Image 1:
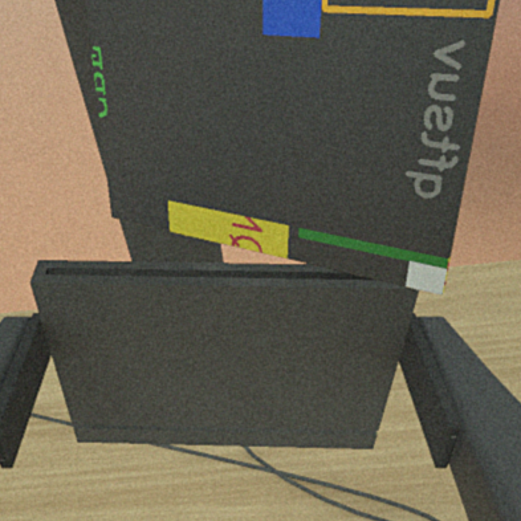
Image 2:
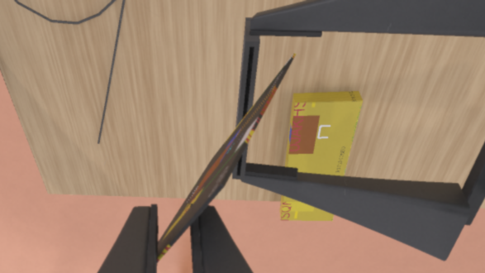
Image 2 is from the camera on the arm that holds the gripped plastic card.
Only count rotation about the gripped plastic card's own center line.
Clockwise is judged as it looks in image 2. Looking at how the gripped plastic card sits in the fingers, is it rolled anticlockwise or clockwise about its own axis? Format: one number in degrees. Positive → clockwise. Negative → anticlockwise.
29.8
